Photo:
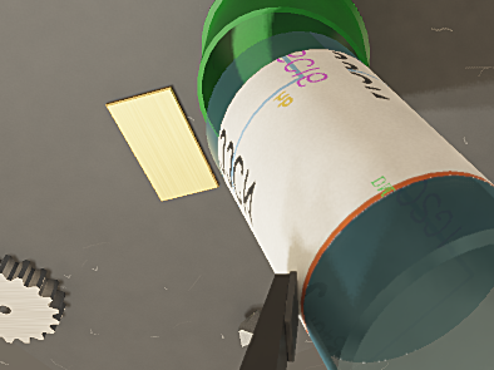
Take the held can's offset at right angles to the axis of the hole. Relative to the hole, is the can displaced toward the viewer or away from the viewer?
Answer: Toward the viewer
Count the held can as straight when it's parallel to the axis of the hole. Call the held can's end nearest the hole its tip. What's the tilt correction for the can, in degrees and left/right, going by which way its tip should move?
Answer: 21° right
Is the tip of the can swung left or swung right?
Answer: It's swung left.
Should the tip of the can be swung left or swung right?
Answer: It should be swung right.
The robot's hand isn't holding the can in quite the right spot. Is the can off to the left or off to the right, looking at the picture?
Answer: It's off to the right.
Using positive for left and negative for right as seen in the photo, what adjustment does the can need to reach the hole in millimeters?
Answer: +1.3 mm
